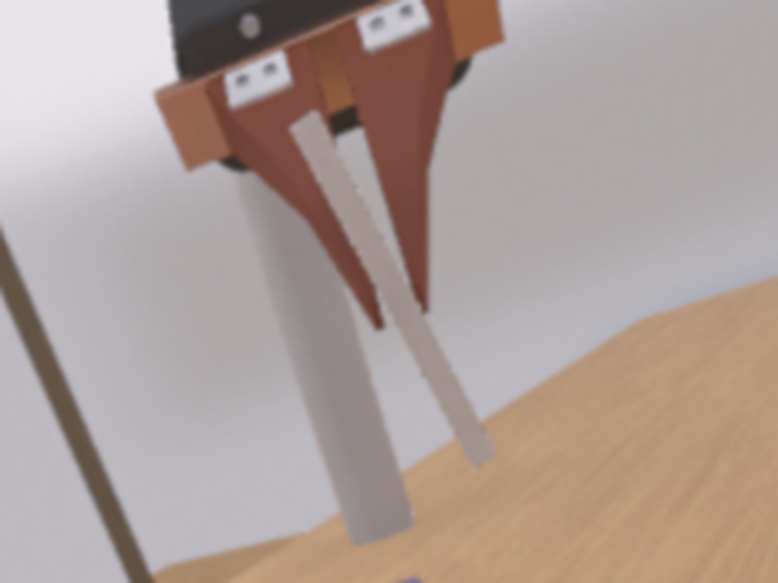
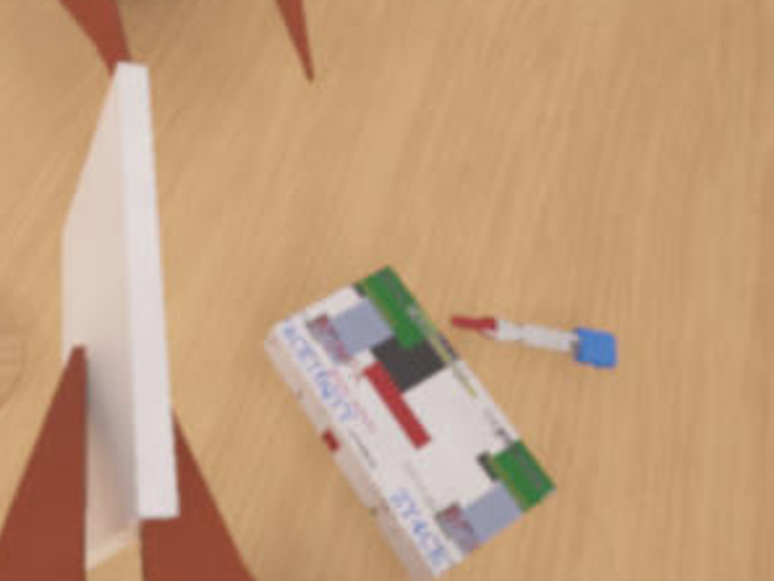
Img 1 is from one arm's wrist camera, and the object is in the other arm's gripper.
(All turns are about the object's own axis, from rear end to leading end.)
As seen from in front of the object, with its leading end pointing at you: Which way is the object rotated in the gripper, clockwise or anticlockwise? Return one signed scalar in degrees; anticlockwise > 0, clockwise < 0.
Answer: 12
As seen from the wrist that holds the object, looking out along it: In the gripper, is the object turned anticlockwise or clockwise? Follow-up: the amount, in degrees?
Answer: clockwise, 12 degrees
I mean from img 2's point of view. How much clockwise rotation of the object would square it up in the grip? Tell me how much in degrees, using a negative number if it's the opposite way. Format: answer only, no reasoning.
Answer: -12
